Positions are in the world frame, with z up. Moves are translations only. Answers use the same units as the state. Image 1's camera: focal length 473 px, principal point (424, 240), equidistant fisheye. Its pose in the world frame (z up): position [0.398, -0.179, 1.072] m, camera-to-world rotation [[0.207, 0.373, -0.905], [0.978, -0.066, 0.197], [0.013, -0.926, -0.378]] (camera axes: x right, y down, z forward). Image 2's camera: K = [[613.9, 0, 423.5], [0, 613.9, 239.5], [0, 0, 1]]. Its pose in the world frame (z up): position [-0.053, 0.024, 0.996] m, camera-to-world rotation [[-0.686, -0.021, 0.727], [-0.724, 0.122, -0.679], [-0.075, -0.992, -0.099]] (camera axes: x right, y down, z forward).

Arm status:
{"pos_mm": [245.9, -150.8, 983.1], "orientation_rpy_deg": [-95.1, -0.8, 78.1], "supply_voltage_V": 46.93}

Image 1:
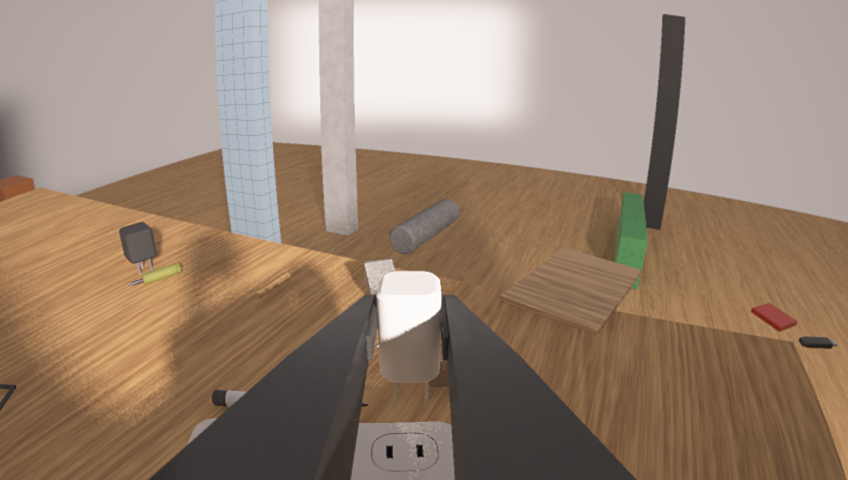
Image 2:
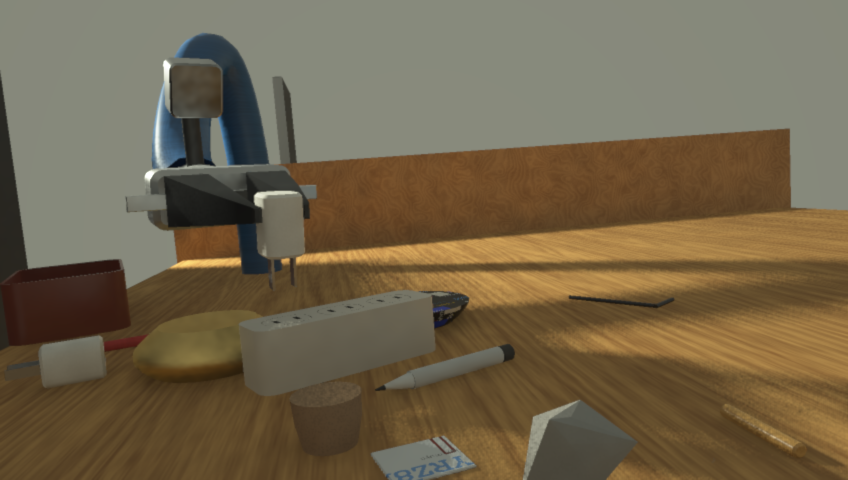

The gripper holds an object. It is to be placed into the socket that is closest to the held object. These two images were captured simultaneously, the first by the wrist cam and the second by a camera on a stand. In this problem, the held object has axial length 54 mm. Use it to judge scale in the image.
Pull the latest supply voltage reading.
46.93 V

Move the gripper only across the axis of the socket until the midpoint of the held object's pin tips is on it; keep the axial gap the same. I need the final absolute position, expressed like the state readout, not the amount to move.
[252.8, -154.8, 983.1]
